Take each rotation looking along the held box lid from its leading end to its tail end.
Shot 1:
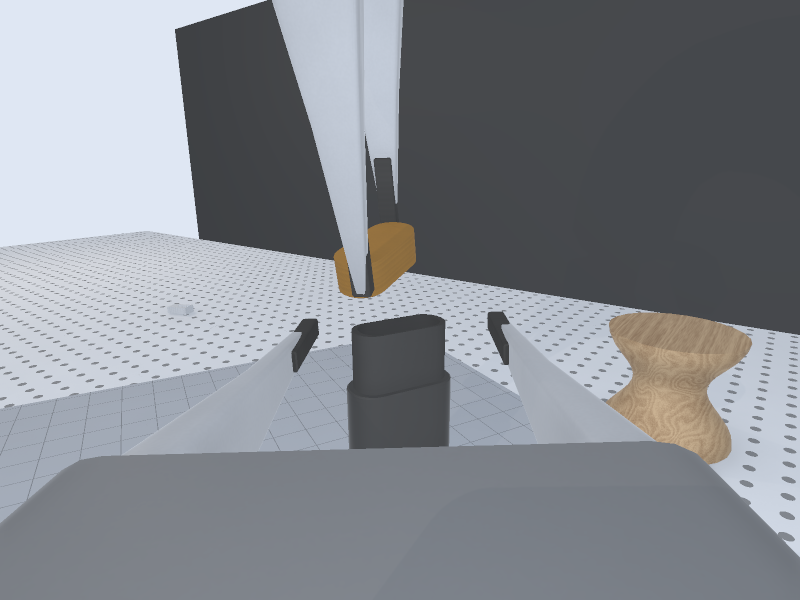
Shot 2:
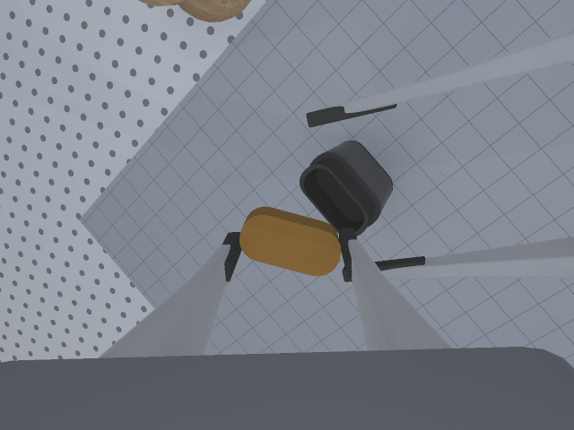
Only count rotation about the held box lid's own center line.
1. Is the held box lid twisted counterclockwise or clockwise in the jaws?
counterclockwise
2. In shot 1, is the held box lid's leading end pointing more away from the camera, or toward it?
away
